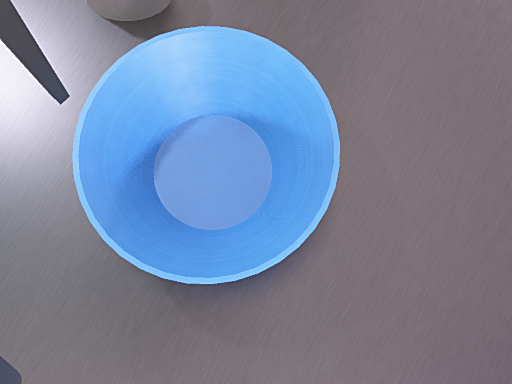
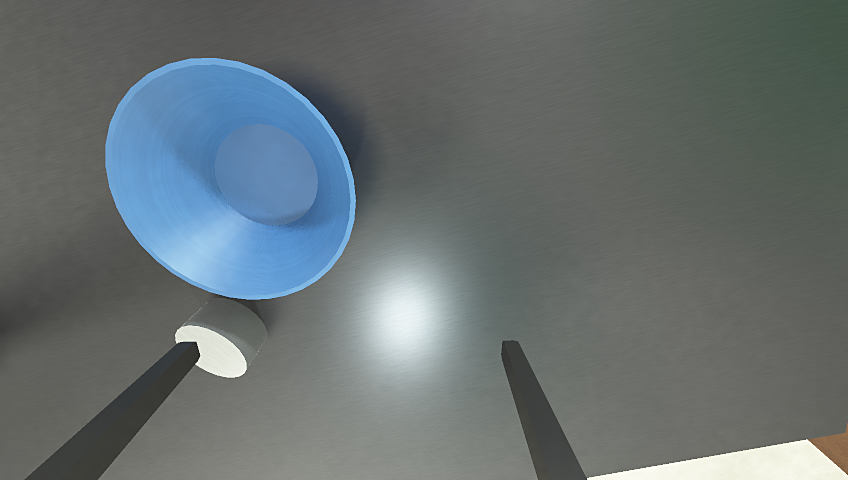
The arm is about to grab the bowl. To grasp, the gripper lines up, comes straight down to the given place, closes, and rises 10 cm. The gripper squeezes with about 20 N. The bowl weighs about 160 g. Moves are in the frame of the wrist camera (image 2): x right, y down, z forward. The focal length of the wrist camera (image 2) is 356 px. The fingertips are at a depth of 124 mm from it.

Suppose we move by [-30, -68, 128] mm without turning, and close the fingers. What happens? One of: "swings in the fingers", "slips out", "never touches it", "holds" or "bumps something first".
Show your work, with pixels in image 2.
Open fingertips: [270, 197] and [419, 197]
Their height above the table: 39 mm
Way in: clear.
The fingers overlap it by 18 mm from their tips.
Width at the pads: 15 mm
Once gripped, the pads press on it about 20° from head-on.
Weight: about 160 g
Center of mass: [255, 183], 71 mm horizontally from the middle of where it's gripped
That's more twist than the pads can resist.
Answer: swings in the fingers
